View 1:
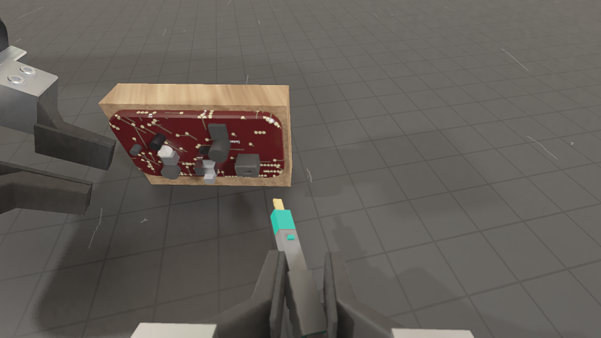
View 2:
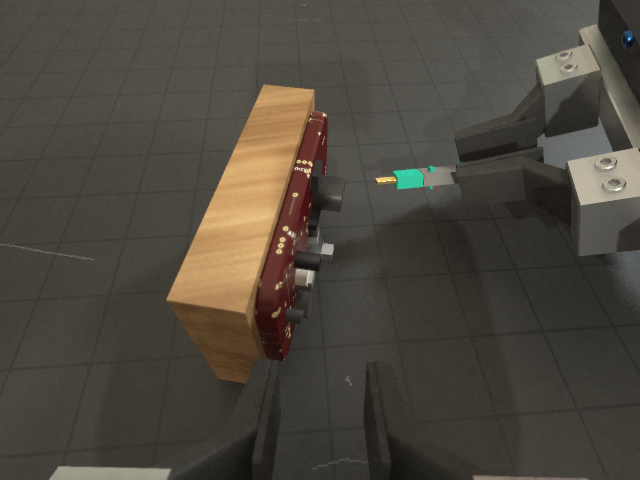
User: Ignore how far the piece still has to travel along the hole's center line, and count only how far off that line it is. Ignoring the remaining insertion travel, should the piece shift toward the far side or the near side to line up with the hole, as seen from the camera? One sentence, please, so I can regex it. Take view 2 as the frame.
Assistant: It should shift toward the near side.

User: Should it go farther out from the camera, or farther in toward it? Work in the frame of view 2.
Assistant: Farther in toward the camera, 13.6 mm.

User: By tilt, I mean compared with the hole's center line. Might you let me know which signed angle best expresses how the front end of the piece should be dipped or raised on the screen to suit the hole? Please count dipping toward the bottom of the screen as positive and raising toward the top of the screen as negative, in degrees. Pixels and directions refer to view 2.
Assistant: -12°

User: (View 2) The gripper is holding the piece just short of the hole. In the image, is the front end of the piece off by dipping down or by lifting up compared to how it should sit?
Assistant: down

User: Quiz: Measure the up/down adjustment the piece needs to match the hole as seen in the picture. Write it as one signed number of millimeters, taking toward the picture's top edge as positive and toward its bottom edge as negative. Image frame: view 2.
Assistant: -5.9 mm

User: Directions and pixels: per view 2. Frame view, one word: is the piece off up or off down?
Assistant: up

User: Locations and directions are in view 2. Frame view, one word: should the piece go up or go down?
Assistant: down

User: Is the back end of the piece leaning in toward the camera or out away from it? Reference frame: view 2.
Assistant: away

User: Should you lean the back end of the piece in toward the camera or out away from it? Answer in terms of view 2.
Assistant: toward

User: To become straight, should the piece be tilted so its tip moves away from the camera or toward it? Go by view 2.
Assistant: It should be tilted so its tip moves away from the camera.
